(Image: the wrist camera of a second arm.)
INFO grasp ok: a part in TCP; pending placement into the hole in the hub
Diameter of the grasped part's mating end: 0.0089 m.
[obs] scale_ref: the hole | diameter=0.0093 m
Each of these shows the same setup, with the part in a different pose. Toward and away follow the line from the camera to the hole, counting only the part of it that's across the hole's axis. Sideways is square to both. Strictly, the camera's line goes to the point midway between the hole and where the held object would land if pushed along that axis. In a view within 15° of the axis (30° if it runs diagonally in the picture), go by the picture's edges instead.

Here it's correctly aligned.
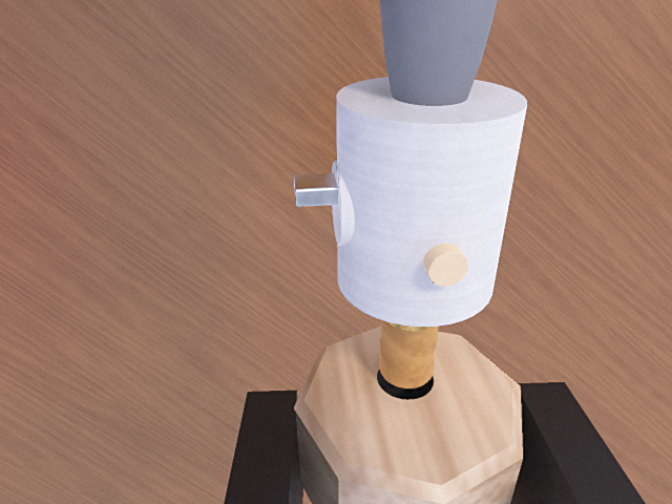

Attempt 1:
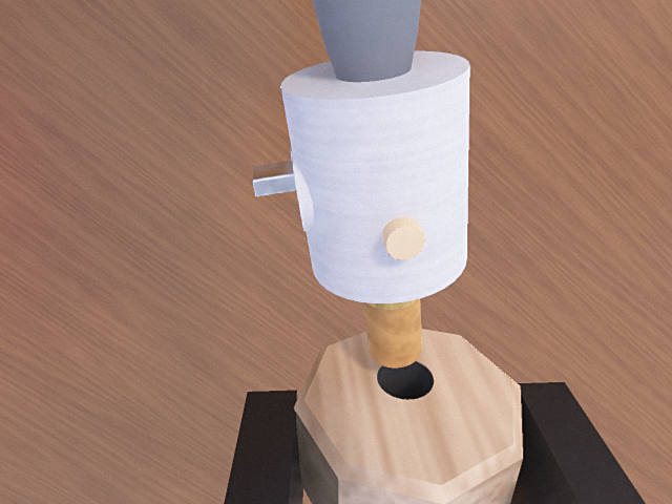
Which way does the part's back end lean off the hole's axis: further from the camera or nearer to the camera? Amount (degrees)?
1° nearer

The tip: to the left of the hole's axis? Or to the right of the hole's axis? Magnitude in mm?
2.0 mm left

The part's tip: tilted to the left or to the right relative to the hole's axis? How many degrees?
6° right

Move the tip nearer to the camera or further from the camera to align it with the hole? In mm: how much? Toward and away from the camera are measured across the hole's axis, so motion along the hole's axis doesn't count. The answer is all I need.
1.5 mm nearer
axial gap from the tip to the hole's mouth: 4.8 mm

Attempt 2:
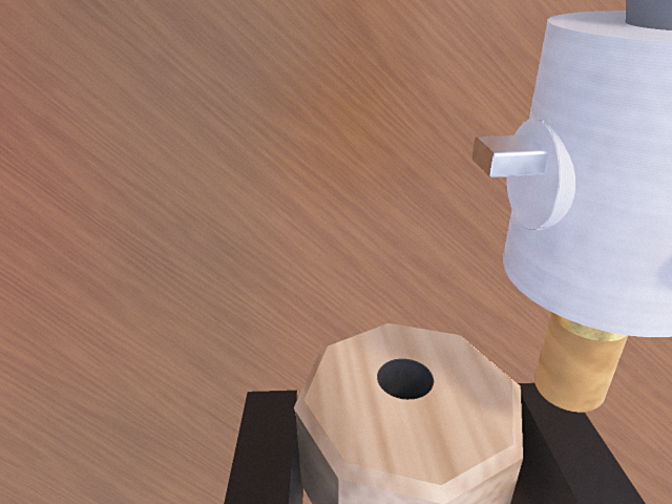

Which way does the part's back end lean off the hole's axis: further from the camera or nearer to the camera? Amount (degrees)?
0°

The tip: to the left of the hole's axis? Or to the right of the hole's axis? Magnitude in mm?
23.2 mm right

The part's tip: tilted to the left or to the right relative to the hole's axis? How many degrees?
0°

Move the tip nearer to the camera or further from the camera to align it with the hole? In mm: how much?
5.7 mm further
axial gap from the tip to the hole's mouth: 11.5 mm
